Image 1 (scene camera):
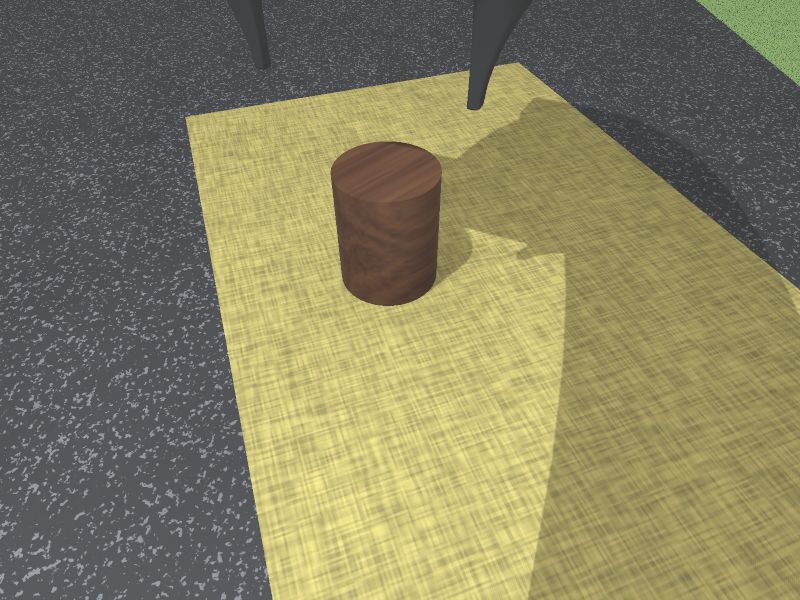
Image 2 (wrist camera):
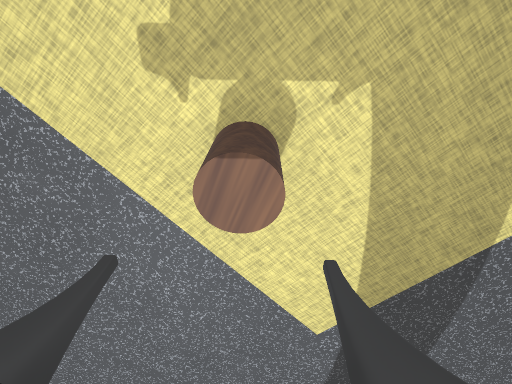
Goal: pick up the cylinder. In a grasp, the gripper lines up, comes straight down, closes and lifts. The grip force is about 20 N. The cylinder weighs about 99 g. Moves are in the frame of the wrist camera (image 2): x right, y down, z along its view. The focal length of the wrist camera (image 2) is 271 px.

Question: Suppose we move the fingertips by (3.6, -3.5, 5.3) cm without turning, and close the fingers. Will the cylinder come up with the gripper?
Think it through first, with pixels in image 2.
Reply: Open fingertips: (211, 186) and (357, 189)
Their height above the table: 5.1 cm
Way in: a finger hits the cylinder at (199, 203).
Answer: No

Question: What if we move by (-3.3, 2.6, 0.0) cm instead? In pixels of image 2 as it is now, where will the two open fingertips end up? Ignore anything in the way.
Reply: (47, 315) and (252, 320)

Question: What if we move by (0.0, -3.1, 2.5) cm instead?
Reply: (140, 192) and (312, 195)

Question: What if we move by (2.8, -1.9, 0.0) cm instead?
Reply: (176, 218) and (382, 222)

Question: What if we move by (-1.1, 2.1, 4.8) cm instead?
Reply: (138, 273) and (288, 277)
